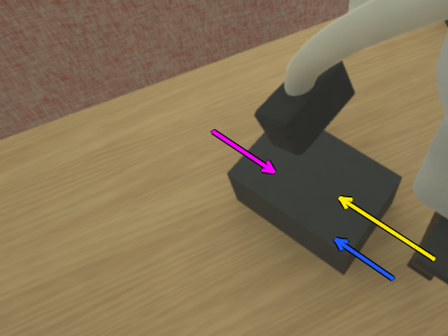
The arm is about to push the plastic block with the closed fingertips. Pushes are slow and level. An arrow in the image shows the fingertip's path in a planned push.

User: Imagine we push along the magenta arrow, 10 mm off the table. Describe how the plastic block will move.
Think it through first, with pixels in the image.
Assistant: The push goes from (213, 131) to (273, 171).
In the image, it goes mostly right.
The center of mass is at (314, 189). Projected to the push's height, it's at (314, 195).
The push's line passes through the center of mass.
Pushing right, through the center of mass, slides it with almost no turn.
Answer: It slides along with almost no turn.
